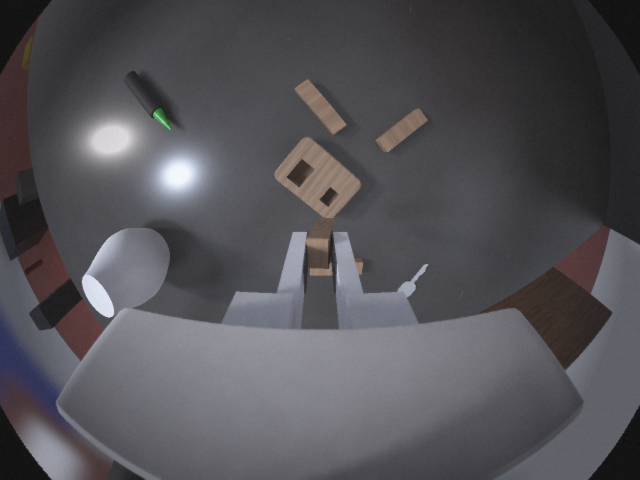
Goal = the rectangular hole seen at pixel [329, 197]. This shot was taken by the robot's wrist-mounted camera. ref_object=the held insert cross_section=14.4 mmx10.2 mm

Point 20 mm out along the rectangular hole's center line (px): [331, 202]
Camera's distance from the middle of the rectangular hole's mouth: 19.4 cm
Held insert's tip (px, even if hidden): [325, 228]
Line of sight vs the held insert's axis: 13°

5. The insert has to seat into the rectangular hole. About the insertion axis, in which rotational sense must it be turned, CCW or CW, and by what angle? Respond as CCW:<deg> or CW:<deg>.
CW:41
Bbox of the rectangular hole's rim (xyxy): [319, 187, 339, 207]
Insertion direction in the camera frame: [-0.05, -0.37, 0.93]

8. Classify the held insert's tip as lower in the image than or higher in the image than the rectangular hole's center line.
Lower

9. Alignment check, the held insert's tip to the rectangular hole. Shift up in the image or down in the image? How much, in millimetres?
Up, 12.6 mm

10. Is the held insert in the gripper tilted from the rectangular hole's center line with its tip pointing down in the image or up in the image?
Down

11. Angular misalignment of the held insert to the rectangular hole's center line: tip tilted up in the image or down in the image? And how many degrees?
Down, 6°

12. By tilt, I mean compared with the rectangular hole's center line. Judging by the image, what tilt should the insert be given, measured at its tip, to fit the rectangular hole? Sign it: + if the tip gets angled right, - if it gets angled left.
-8°

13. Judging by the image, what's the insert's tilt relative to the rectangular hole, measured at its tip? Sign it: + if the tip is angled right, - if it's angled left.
8°
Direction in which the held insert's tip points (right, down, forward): [0.09, -0.27, 0.96]
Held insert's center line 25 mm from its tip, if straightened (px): [329, 242]
